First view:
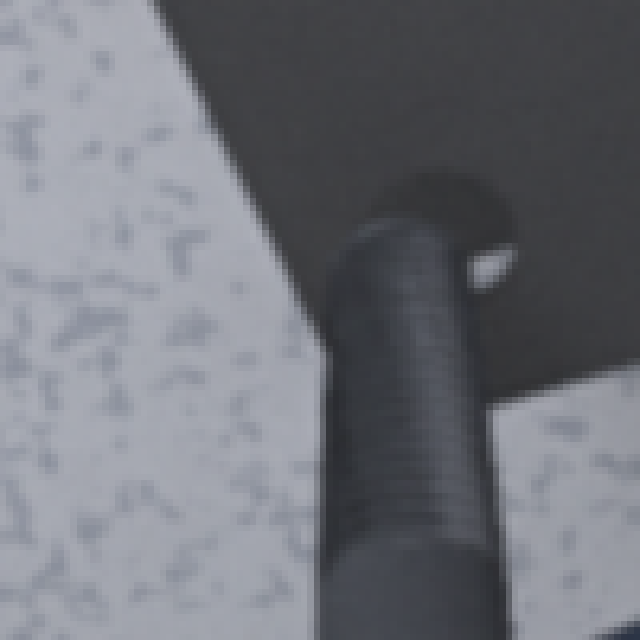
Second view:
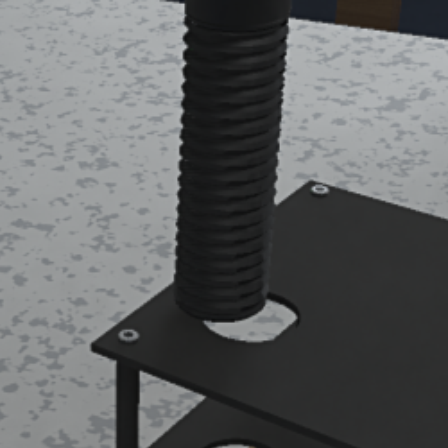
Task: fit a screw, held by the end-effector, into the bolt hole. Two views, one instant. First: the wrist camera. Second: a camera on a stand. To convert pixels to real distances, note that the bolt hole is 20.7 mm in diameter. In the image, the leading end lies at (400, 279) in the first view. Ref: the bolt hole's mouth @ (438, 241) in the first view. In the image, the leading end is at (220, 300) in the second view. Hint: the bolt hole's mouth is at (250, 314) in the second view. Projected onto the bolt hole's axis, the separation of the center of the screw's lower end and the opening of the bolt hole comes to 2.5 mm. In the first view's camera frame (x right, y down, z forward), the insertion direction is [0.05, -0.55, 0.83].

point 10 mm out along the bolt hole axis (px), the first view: (441, 281)
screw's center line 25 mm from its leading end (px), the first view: (404, 392)
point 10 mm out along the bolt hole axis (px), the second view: (253, 273)
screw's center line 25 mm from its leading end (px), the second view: (226, 191)
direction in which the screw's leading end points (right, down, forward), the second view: [0.03, 0.81, 0.59]
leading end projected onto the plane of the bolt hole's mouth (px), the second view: (219, 310)
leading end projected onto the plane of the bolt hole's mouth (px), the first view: (399, 269)
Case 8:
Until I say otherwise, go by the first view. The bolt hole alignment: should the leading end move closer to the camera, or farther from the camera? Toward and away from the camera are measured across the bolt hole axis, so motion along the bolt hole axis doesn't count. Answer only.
closer
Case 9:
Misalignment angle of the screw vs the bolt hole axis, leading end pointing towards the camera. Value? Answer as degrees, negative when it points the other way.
0
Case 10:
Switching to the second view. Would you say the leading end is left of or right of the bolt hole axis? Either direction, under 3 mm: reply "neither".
left
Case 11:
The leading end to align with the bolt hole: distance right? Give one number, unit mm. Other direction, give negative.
6.5
